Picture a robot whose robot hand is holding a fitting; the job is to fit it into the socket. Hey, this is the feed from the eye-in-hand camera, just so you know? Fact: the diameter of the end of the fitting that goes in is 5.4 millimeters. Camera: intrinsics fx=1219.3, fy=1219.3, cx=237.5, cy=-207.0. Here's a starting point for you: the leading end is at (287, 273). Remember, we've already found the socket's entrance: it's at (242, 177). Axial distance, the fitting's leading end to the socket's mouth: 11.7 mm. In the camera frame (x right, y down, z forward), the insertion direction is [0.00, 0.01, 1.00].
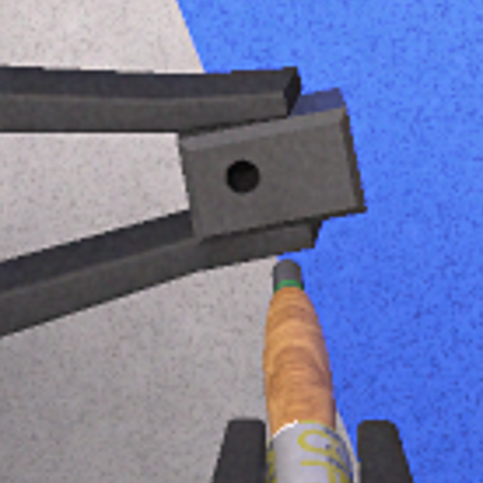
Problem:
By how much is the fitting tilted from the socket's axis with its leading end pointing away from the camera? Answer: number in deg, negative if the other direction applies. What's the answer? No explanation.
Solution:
-3
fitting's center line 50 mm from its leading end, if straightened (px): (302, 413)

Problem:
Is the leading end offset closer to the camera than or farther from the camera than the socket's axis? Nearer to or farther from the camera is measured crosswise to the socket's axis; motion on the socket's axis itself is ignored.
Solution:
farther
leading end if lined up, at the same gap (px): (243, 198)
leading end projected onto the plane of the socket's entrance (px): (284, 249)
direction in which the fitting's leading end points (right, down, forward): [-0.01, -0.04, 1.00]

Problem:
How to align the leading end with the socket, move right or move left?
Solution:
left

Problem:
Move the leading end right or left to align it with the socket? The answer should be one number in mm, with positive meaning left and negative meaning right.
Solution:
6.9
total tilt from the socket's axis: 3°
